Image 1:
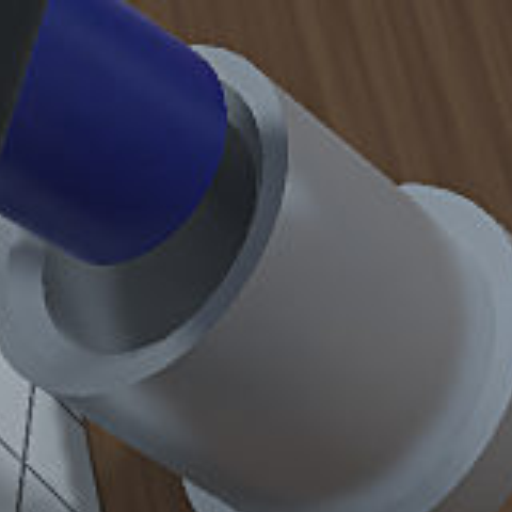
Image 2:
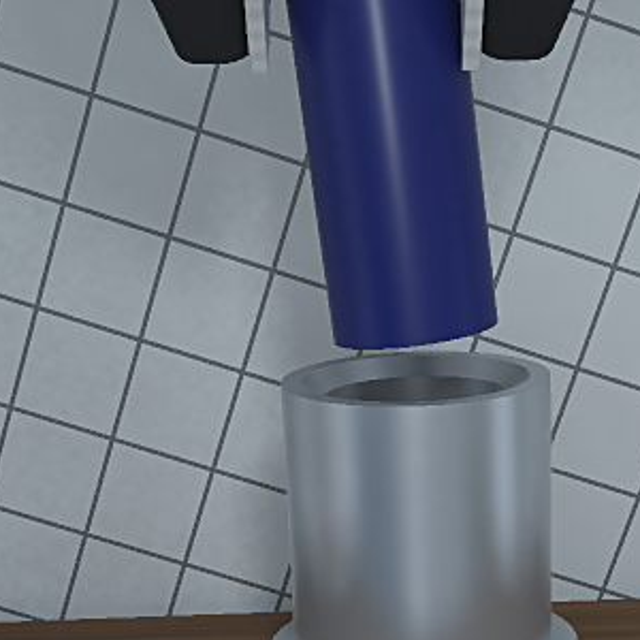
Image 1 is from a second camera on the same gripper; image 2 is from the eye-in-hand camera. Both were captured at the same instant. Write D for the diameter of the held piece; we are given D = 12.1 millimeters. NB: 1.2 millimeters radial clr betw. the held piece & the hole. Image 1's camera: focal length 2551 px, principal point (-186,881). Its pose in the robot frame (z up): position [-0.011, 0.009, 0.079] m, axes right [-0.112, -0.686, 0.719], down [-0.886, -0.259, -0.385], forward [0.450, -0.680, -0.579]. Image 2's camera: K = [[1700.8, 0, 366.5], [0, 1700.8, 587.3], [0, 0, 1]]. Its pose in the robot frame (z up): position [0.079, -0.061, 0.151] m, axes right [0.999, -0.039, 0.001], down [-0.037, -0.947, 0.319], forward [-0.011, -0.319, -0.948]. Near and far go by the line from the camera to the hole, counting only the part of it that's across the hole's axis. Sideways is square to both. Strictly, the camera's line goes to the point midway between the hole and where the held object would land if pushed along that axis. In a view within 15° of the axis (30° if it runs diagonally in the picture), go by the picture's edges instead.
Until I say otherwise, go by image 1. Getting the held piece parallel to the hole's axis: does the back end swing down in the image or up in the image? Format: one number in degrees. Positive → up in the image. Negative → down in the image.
3

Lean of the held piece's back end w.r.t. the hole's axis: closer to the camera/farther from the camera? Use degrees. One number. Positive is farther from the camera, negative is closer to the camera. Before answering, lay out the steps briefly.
Tip at (130,154)
10 mm back along its center line: (12,79)
If it were straight, that would be at (10,63)
The difference has a component of 9.8 px closer to the camera
At about 12.48 px/mm, that's 9.8 / 12.48 = 0.8 mm
Its back end leans asin(0.8 / 10) = 5° that way, so its tip points farther from the camera
Final answer: -5

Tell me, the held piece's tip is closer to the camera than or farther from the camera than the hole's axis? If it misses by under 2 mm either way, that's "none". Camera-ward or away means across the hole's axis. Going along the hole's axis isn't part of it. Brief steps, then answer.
Image 1: tip at (130,154), hole at (129,220)
Image 2: tip at (415,331), hole at (415,376)
Let g be the gap along the axis, d the offset away from image 1's camera, and s the offset downward in image 1
s ≈ -2.7 mm
In image 1 it looks 1.9 mm out along the axis: 0.74 g + 0.67 d + 0.01 s = 1.9
In image 2 it looks 0.1 mm across the axis (right is positive): 0.86 d - 0.51 s = 0.1
Solving: g = 3.9 mm, d = -1.5 mm
Final answer: none
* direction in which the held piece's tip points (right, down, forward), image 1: [0.68, 0.17, 0.72]
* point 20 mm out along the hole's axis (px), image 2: (407,101)
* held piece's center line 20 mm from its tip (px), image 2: (380,46)
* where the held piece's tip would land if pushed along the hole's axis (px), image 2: (417,385)
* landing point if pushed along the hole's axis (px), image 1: (175,188)

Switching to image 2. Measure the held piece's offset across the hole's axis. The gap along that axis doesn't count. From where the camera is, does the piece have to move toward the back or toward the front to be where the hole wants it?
back
